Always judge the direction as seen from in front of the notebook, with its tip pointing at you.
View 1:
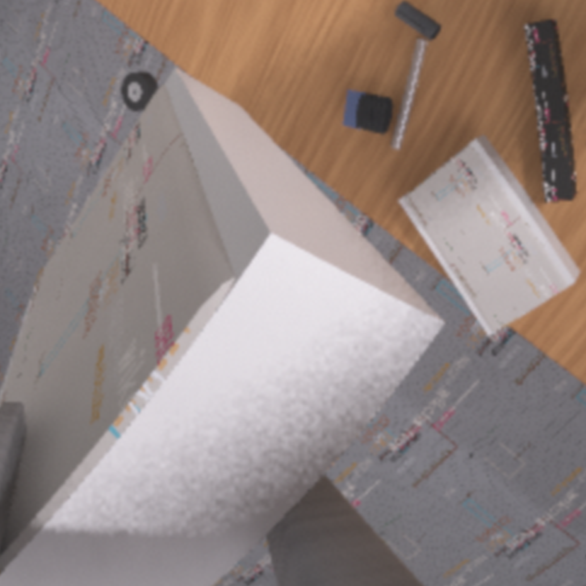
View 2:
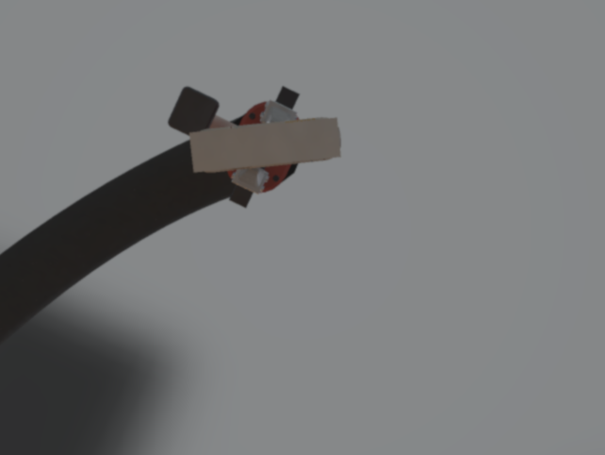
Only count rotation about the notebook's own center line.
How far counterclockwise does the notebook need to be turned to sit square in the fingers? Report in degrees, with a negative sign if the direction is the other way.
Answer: -31.5
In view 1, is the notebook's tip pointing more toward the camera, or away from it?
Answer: away
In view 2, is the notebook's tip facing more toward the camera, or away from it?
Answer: toward
